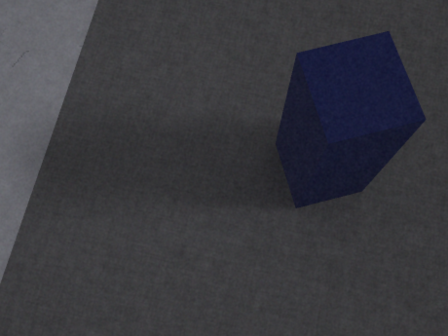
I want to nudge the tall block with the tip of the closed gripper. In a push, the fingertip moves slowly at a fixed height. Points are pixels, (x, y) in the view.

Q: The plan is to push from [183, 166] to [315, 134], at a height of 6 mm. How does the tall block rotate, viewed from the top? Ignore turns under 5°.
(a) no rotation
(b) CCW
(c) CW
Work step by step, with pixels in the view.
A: In the view, it goes mostly right.
The center of mass is at [334, 133]. Projected to the push's height, it's at [320, 162].
The push's line passes above the center of mass.
Pushing right, above the center of mass, turns it clockwise.
Answer: c
